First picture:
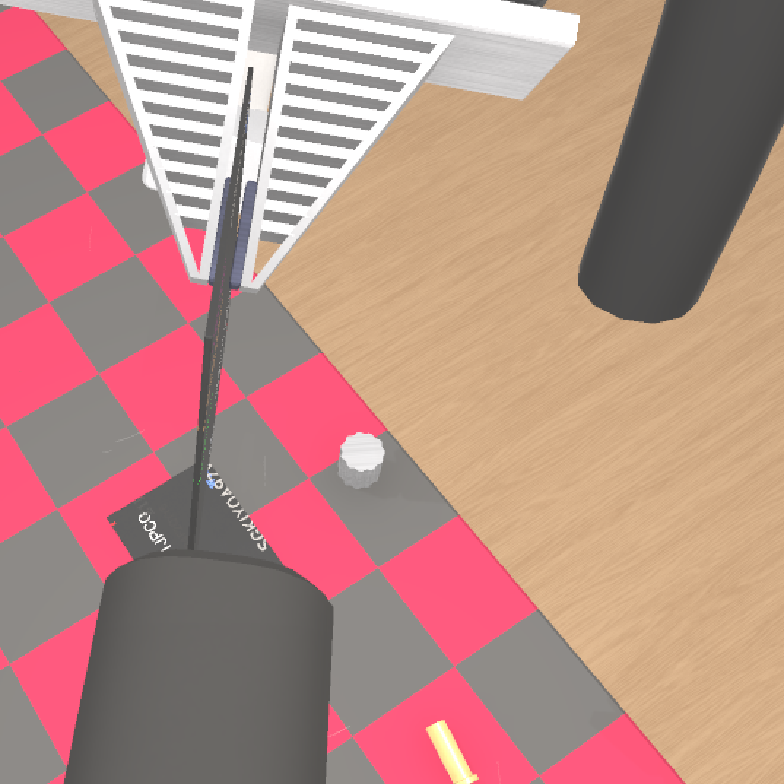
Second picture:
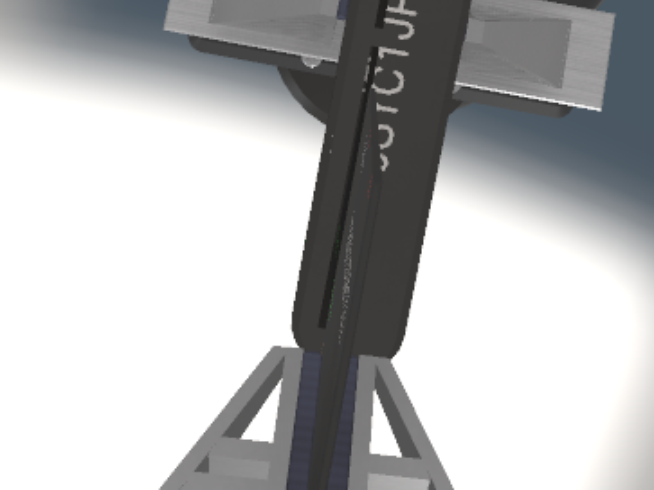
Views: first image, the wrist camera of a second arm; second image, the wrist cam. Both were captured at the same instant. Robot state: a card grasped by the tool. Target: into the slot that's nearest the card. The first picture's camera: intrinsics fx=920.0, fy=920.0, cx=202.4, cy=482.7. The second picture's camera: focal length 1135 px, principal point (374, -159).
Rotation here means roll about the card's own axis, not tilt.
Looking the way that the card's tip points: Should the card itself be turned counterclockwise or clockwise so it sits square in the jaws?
counterclockwise
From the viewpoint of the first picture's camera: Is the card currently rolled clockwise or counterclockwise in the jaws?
counterclockwise
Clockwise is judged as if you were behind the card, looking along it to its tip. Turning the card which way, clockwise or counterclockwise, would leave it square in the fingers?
counterclockwise
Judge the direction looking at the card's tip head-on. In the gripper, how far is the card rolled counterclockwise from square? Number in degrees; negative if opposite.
4
